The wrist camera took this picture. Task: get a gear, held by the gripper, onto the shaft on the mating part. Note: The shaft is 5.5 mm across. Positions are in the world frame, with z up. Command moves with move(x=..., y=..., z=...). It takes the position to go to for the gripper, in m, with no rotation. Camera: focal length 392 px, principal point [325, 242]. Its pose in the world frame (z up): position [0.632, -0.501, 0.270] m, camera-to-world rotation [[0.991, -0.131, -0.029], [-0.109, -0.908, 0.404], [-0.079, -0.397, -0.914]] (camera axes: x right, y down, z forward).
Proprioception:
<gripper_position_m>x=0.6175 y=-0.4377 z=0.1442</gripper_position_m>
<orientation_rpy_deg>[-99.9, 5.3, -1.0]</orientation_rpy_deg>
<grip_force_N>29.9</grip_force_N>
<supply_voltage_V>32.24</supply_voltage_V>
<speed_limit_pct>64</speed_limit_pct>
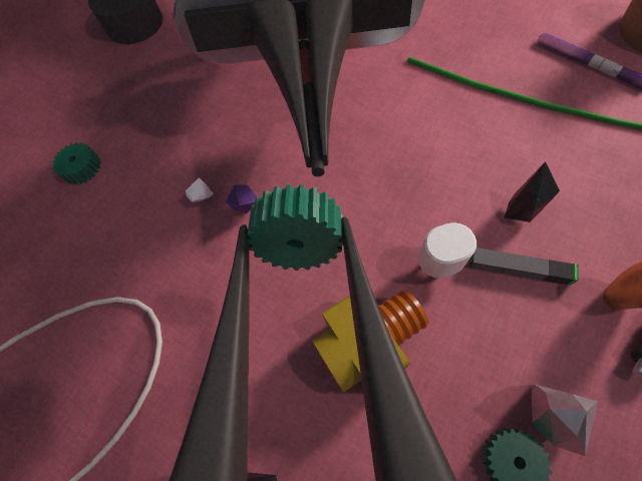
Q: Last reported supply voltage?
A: 32.24 V

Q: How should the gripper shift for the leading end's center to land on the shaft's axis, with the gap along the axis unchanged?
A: move(x=0.6270, y=-0.4389, z=0.1373)

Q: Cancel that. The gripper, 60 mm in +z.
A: move(x=0.6175, y=-0.4377, z=0.2042)
